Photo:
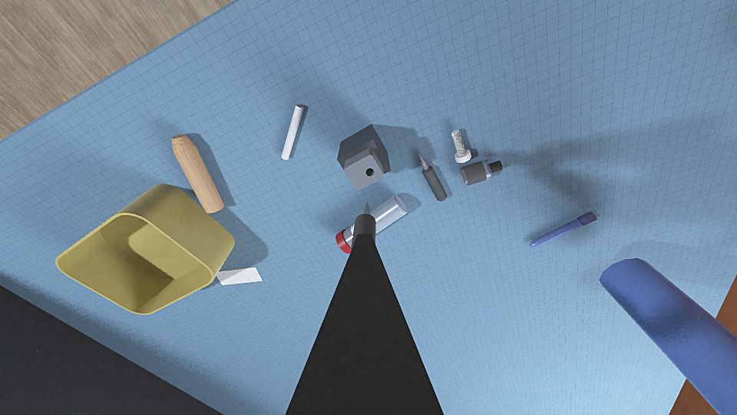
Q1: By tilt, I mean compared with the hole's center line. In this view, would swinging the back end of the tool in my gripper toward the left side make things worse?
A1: Yes
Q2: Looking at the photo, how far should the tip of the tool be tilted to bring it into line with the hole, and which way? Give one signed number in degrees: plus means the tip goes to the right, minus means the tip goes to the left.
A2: -3°
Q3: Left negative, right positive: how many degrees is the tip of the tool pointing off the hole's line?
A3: 3°
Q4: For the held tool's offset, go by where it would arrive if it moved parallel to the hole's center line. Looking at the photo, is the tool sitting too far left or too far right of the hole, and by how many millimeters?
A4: Too far left, 2.6 mm
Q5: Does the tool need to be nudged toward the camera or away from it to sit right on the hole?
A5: Away from it
